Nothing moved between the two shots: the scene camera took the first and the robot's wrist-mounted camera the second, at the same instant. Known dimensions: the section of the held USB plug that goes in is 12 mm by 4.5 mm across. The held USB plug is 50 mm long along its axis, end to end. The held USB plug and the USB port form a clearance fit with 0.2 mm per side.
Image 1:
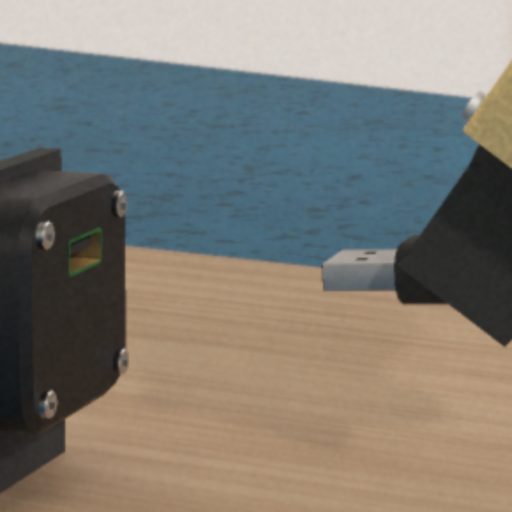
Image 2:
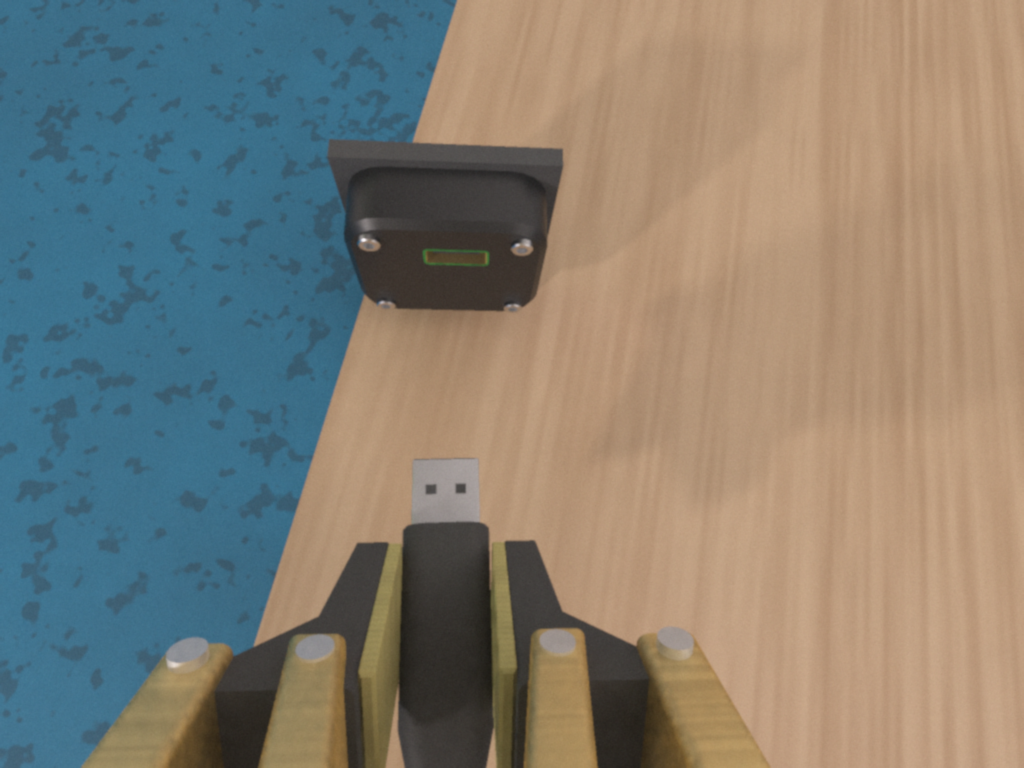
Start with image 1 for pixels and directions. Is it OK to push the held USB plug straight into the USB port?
No. Tilt the held USB plug's rear end 4° toward the bottom of the picture, pivoting on its tip. Shift the held USB plug 0.5 mm toward the top of the picture and 0.8 mm away from the viewer. Then push it straight in.

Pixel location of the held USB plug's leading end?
[332, 270]

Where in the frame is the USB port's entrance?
[85, 251]

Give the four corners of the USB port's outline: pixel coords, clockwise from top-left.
[69, 243], [99, 230], [100, 259], [69, 273]

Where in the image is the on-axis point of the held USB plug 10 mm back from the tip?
[393, 269]

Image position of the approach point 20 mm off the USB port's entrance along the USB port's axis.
[200, 258]

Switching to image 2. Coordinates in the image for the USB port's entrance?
[456, 257]

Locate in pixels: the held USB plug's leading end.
[446, 461]

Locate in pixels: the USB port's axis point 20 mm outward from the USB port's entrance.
[454, 347]

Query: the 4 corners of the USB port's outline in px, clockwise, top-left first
[425, 250], [486, 252], [486, 264], [426, 262]

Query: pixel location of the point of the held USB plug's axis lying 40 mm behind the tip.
[446, 702]

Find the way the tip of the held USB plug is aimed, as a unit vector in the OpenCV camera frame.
[-0.04, -0.92, 0.38]

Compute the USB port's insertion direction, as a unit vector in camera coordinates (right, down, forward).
[-0.01, -0.95, 0.32]

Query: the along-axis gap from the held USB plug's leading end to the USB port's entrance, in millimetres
42.7 mm

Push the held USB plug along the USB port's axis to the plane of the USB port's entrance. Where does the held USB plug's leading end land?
[451, 258]

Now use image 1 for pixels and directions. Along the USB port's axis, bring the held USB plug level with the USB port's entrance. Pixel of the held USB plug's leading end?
[82, 254]

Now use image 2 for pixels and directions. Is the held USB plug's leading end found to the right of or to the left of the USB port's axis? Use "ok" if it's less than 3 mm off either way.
ok

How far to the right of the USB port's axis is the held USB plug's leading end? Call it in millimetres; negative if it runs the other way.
-0.9
